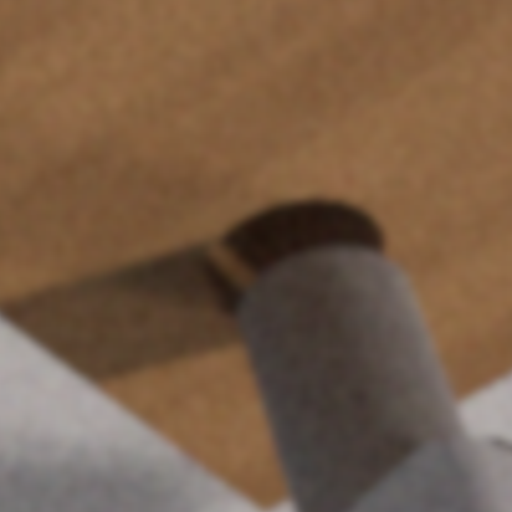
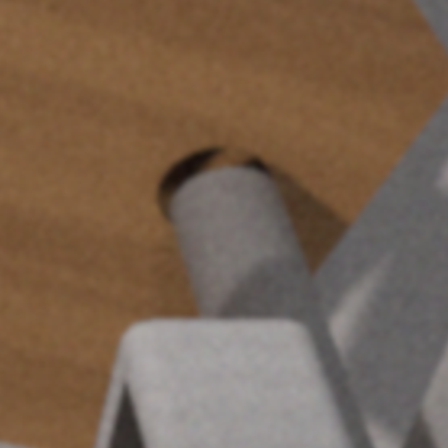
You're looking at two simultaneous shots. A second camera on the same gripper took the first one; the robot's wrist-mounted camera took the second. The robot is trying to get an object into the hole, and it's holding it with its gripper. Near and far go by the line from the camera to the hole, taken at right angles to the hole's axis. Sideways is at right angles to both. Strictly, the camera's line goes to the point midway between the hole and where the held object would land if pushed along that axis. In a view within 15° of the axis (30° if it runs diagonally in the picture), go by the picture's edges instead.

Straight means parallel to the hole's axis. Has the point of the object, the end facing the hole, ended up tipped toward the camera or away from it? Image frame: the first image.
Away from it
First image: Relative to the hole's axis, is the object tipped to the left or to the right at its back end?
left
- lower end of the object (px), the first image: (321, 300)
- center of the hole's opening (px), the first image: (292, 262)
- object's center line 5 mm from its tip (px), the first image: (355, 400)
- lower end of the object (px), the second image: (222, 199)
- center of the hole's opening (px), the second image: (214, 190)
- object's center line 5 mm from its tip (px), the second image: (244, 263)
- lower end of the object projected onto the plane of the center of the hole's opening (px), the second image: (215, 181)
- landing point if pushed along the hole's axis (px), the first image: (308, 267)
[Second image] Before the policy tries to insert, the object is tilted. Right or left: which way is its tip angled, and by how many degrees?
Right, 2 degrees
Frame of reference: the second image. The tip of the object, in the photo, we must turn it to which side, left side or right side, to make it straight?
left
